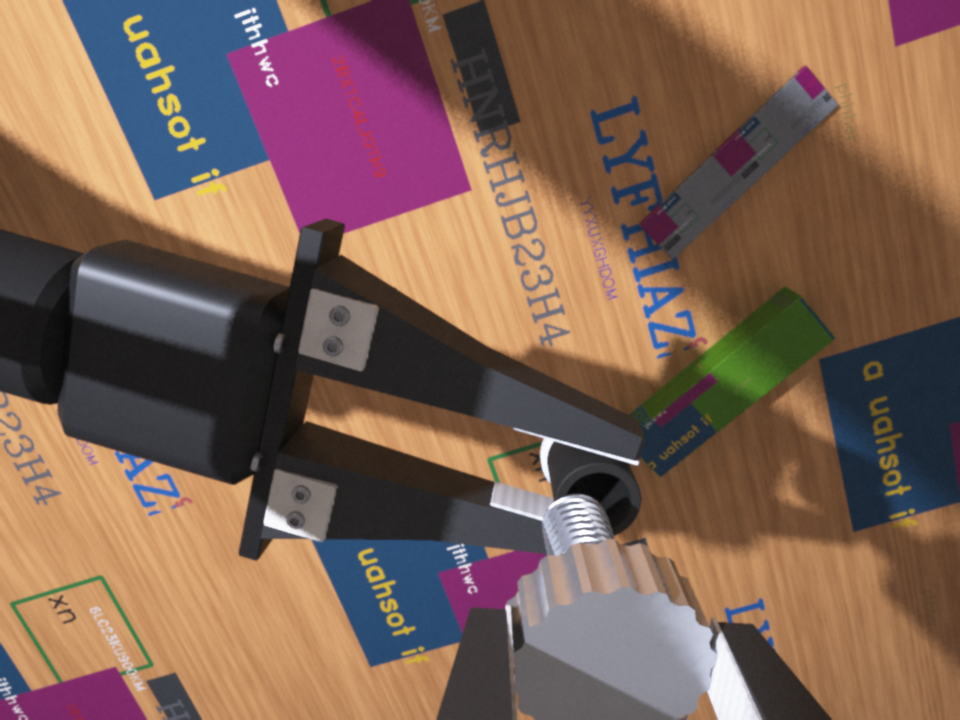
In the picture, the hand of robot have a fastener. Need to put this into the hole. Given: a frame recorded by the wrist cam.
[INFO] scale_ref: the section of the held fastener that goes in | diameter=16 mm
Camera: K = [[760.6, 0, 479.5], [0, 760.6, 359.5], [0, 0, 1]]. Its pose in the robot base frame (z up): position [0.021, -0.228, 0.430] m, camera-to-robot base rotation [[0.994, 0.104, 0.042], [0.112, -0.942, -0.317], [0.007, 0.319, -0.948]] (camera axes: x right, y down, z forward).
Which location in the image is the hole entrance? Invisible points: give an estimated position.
(598, 502)
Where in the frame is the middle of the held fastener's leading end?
(574, 520)
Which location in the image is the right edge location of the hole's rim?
(630, 494)
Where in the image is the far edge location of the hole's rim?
(605, 530)
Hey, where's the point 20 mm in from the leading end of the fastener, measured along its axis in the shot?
(588, 574)
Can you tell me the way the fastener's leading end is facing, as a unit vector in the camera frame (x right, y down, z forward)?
[-0.04, -0.39, 0.92]
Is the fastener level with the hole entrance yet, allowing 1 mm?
no
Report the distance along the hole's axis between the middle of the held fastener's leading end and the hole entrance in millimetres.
10.9 mm
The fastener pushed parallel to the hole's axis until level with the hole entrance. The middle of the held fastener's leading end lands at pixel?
(569, 498)
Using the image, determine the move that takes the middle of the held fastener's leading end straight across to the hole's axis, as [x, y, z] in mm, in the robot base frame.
[7.5, -0.3, 0.1]
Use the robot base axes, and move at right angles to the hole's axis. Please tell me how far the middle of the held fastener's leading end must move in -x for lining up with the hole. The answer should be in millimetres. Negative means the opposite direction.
-7.5
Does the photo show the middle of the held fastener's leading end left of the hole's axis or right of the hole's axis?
left
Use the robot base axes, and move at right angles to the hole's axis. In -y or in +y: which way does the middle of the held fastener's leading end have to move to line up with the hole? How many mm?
0.3 mm -y
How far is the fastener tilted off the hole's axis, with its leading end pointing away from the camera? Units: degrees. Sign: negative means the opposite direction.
-5
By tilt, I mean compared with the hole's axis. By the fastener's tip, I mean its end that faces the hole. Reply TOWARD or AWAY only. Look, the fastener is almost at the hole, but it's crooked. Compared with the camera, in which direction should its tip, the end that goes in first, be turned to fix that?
AWAY
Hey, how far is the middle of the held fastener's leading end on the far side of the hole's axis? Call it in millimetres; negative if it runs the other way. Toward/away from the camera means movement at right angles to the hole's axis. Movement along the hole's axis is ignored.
-3.1
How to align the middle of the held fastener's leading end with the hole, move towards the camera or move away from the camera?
away
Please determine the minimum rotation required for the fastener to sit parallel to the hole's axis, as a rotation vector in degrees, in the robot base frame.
[-4, -3, 0]
